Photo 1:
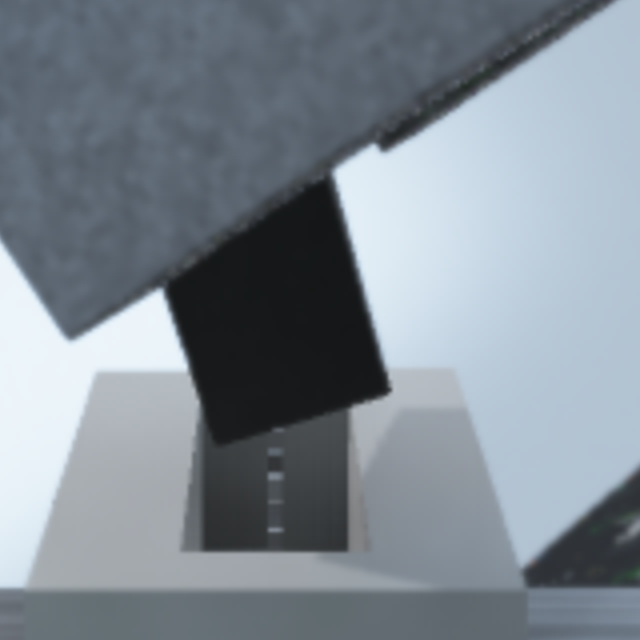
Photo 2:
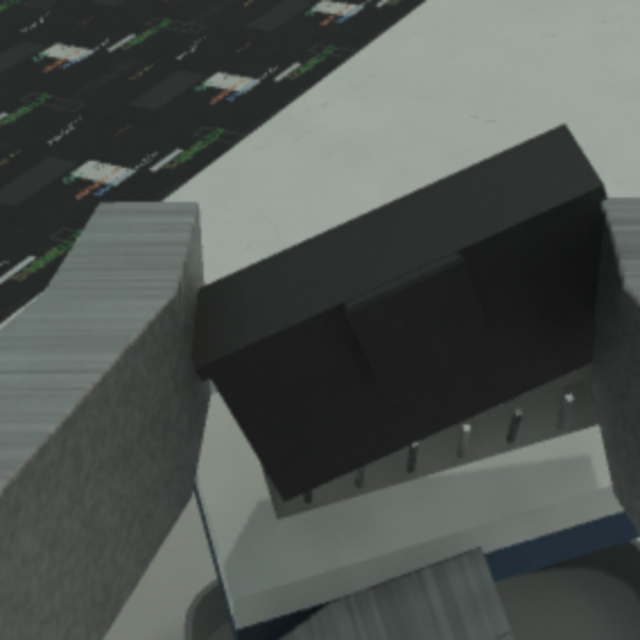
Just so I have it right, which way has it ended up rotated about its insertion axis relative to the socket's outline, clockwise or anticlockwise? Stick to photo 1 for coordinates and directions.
Anticlockwise
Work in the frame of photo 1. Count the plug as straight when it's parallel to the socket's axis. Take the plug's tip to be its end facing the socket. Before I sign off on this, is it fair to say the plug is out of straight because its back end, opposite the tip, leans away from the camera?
No
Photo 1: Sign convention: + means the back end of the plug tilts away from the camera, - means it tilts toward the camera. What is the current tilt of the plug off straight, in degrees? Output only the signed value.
-14
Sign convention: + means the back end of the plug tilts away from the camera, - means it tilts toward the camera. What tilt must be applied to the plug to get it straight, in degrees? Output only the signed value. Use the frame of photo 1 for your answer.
+14
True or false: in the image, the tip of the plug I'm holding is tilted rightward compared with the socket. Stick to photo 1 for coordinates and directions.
True
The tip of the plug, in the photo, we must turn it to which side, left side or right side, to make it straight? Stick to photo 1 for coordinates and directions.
left
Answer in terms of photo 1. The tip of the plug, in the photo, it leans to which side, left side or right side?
right
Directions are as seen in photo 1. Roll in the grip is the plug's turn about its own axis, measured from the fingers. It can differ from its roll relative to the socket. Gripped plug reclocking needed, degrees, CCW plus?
-19°
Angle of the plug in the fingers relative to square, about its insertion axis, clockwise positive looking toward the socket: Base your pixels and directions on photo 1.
-19°
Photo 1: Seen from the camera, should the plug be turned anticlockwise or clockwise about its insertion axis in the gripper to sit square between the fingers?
Clockwise
